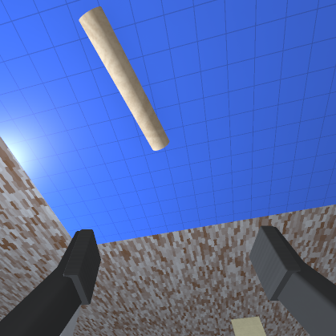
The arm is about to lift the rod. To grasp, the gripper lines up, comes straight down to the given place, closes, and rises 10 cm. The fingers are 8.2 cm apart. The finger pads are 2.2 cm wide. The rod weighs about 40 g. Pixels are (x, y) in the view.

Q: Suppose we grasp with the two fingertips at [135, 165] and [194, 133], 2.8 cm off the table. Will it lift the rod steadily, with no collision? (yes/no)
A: no
